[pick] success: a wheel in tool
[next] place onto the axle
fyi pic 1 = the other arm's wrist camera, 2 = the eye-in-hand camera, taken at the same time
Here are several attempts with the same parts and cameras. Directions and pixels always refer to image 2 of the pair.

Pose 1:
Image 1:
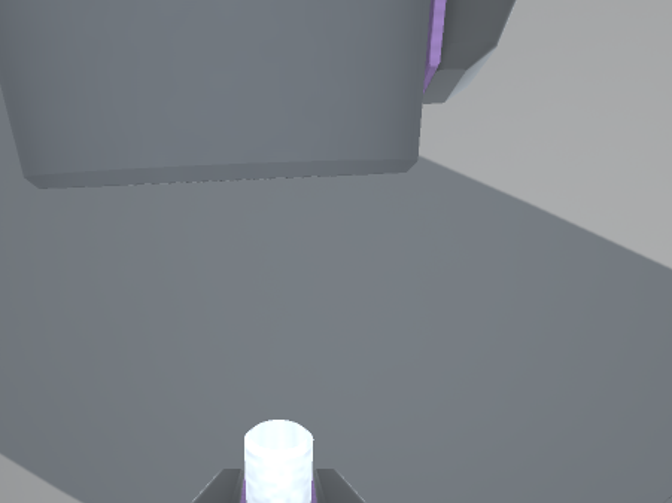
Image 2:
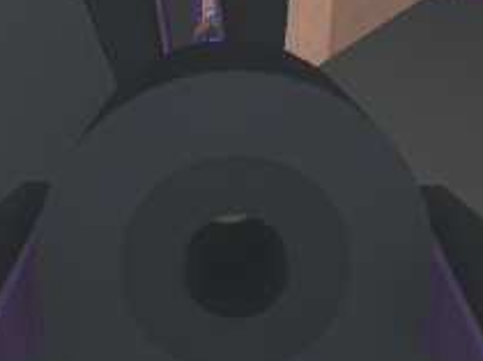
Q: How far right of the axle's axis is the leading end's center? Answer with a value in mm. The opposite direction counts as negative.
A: 3.7

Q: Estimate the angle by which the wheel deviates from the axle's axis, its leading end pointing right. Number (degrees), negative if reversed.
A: -2

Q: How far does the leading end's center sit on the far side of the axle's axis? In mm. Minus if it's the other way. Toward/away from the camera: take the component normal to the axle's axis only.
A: -3.7
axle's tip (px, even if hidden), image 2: x=202, y=142
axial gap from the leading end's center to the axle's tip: 28.1 mm

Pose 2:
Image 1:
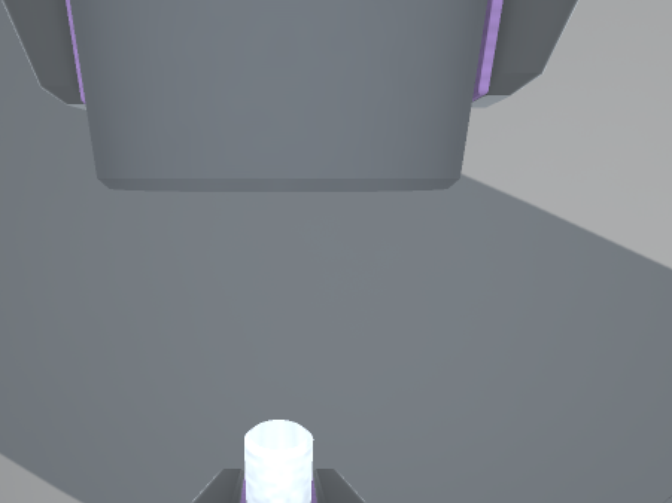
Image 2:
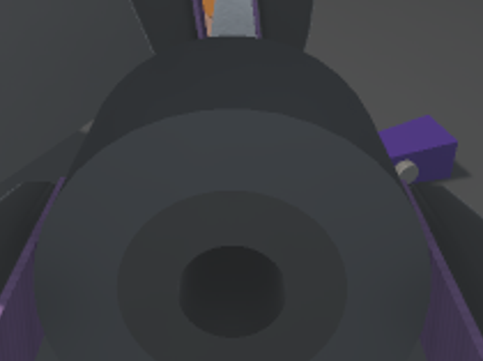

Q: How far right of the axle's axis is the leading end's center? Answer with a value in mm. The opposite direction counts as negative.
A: 0.0

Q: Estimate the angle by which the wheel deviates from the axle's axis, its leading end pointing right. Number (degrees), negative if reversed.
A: 0

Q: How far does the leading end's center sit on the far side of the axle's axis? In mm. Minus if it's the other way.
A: 0.0
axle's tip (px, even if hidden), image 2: x=233, y=85
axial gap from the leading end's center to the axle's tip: 27.5 mm

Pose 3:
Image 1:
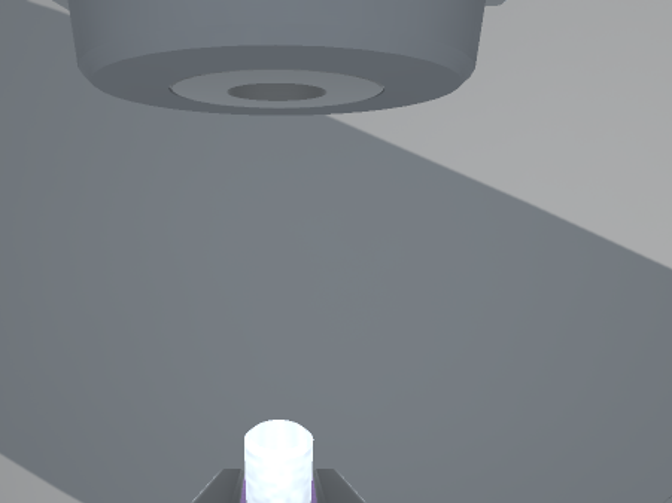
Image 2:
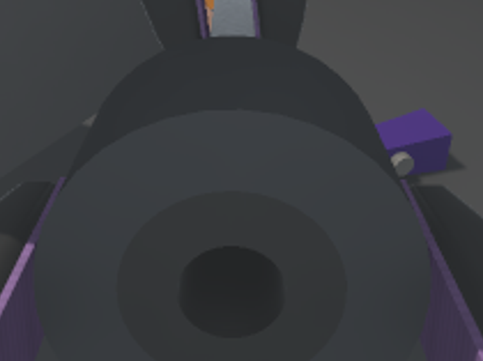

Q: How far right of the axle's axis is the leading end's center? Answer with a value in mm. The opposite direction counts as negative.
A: 0.2

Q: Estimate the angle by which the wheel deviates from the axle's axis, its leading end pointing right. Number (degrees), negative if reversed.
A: 0

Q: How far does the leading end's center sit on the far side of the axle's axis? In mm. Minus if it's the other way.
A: 0.0
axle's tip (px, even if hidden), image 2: x=232, y=68
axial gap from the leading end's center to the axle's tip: 35.1 mm

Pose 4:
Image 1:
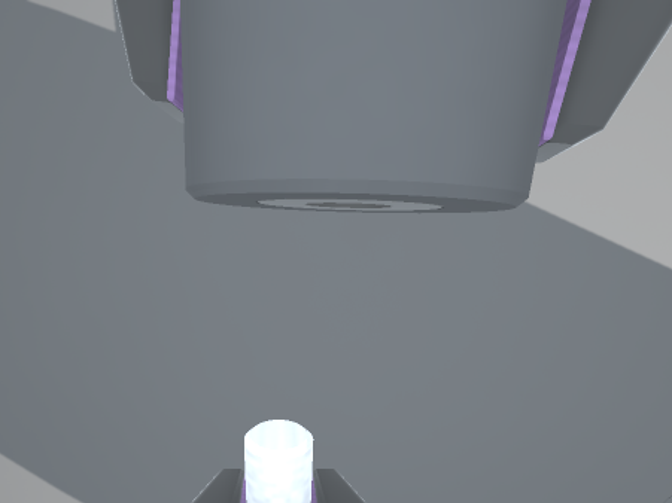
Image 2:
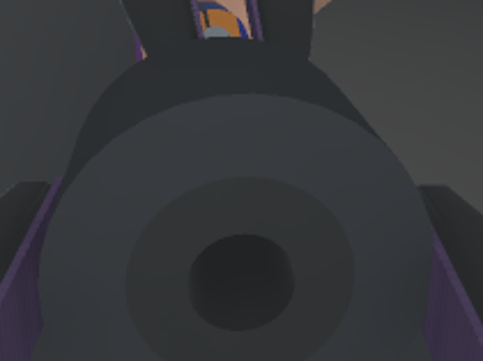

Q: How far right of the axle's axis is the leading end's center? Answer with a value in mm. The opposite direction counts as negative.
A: -6.4

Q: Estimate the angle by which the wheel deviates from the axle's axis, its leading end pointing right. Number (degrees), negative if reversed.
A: 1

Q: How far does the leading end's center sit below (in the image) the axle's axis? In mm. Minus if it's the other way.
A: 3.4
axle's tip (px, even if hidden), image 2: x=248, y=97
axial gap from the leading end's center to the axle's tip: 25.7 mm
